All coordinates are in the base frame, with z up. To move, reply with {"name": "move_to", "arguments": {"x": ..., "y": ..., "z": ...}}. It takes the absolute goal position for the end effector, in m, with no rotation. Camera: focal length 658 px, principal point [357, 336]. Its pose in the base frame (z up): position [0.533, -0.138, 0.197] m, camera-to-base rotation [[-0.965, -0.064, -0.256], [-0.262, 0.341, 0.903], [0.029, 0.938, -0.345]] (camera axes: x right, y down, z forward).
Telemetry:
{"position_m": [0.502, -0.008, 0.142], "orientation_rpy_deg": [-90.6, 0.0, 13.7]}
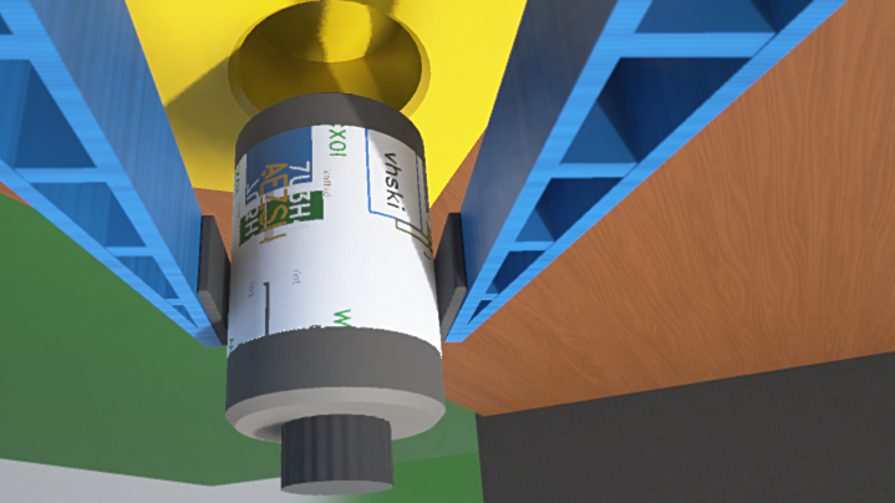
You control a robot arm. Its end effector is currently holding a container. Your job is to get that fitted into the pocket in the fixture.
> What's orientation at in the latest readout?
[-90.6, 0.0, 13.7]

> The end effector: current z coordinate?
0.142 m

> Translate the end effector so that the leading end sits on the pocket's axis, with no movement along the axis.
{"name": "move_to", "arguments": {"x": 0.502, "y": -0.008, "z": 0.142}}

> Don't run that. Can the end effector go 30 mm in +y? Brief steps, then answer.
Now at [0.502, -0.008, 0.142]
Move by [0.000, 0.030, 0.000]
x: 0.502 + 0.000 = 0.502
y: -0.008 + 0.030 = 0.022
z: 0.142 + 0.000 = 0.142
Final answer: {"name": "move_to", "arguments": {"x": 0.502, "y": 0.022, "z": 0.142}}
